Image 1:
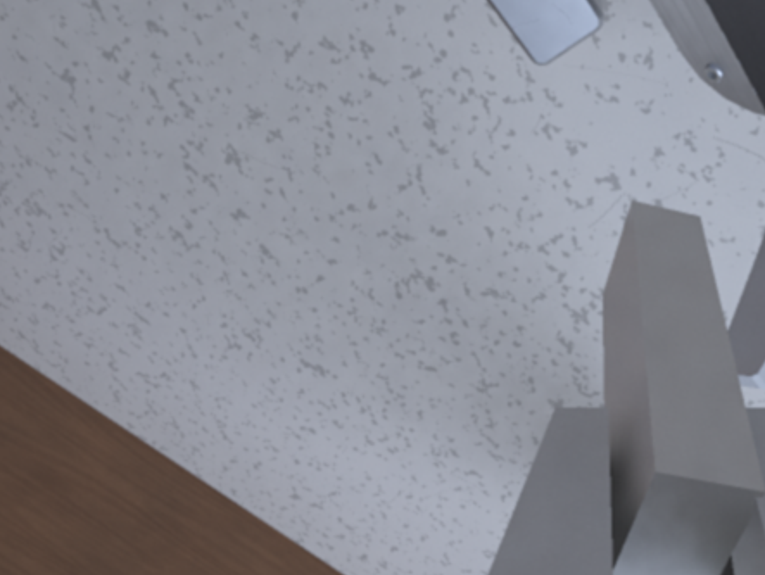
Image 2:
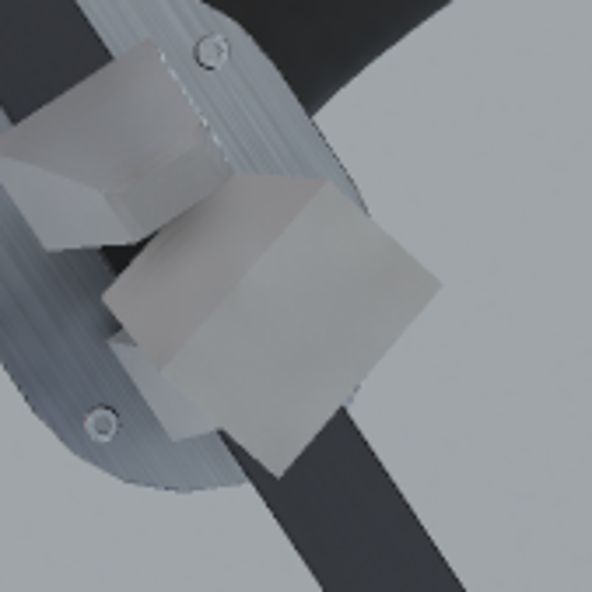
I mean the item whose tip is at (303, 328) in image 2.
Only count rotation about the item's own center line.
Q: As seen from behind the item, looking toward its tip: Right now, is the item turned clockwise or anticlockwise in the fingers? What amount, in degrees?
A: 14 degrees clockwise
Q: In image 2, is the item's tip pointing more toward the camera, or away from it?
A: toward
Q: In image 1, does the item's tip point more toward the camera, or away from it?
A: away
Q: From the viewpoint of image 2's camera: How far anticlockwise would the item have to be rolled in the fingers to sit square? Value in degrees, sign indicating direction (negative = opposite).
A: -14
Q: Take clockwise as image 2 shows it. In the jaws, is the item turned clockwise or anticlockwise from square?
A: anticlockwise
